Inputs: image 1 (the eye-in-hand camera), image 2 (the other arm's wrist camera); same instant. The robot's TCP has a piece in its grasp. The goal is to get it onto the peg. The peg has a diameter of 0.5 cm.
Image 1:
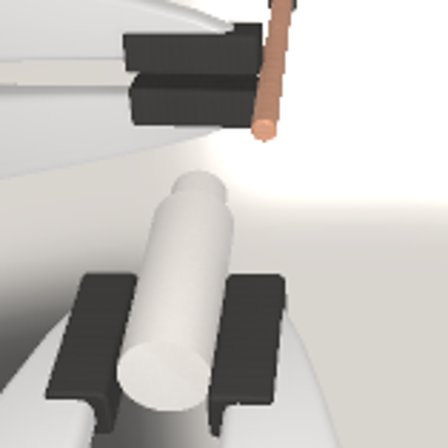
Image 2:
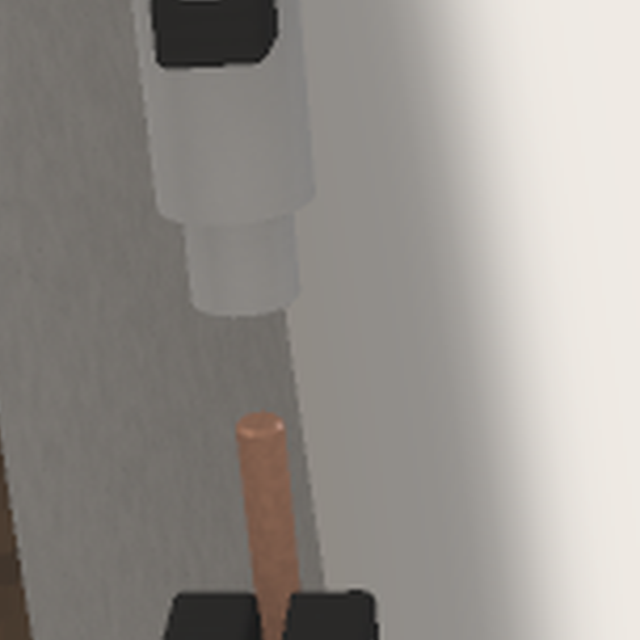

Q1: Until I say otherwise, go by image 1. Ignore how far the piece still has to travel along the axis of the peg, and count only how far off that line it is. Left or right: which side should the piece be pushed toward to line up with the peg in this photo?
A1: right
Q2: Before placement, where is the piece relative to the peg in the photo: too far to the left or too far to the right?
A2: It's too far to the left.
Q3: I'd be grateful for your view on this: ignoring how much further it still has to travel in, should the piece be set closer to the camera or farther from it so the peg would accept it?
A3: closer
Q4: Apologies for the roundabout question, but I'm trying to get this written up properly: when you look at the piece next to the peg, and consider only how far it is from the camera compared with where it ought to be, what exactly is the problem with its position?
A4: It's too far from the camera
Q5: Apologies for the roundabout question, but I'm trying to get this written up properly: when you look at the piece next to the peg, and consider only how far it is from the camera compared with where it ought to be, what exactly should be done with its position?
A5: Move it closer to the camera
